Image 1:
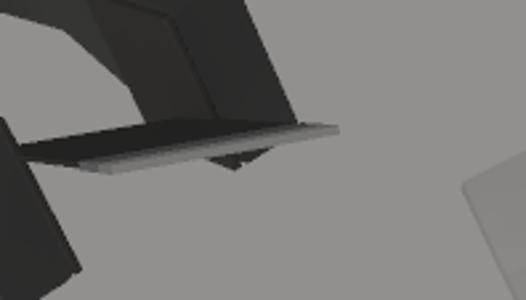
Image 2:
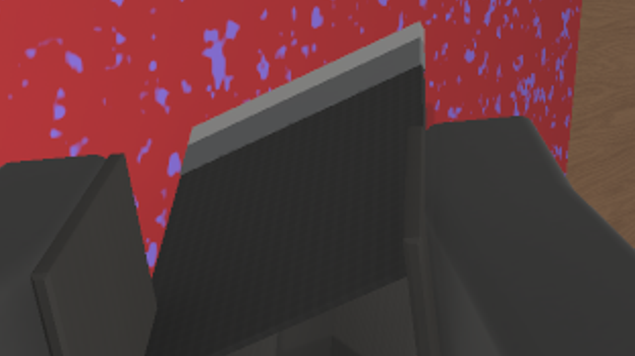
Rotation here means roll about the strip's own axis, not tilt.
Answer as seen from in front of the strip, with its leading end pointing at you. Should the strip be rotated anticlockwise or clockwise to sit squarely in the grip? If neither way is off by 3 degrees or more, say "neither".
anticlockwise
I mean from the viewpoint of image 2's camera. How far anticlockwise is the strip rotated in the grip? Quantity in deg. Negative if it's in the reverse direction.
22
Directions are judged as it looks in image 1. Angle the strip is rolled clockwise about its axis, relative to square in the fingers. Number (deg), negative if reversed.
22
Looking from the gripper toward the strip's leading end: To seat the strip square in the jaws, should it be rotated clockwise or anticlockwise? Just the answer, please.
clockwise
